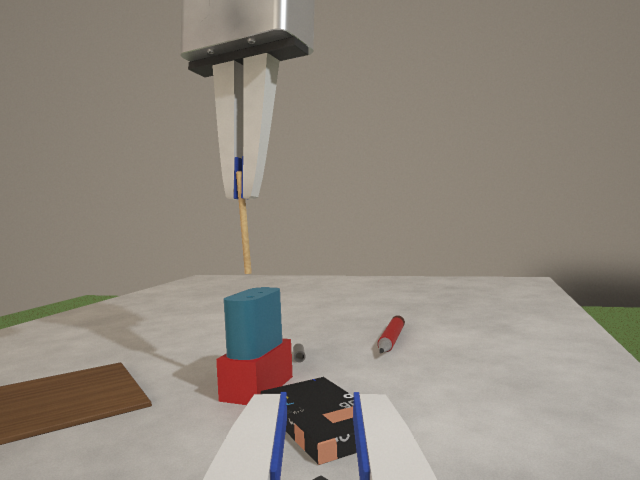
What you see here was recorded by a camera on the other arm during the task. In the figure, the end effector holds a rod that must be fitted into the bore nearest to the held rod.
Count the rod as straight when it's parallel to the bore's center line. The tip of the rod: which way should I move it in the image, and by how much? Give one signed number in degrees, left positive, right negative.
2°

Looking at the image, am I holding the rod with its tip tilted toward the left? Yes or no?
No

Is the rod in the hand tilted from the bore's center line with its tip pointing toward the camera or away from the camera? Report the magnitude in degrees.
toward, 1°

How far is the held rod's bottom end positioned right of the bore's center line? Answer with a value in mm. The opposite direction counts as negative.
-0.5

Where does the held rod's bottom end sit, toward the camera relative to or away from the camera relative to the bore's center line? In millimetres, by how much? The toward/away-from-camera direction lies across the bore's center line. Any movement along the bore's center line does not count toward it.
Unclear from this view: somewhere between 4.0 mm toward and 12.0 mm away. I'd look again from closer, or from another side.

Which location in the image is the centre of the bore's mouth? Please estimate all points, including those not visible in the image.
(250, 296)

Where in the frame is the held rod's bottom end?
(248, 273)

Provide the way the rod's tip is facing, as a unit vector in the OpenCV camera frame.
[0.08, 1.00, 0.05]

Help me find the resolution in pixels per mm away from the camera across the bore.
0.3

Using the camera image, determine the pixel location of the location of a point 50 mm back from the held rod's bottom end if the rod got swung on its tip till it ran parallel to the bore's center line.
(244, 200)

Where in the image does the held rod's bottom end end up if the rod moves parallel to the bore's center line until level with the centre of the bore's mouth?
(249, 296)

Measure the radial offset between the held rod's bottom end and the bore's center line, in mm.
0.6 mm
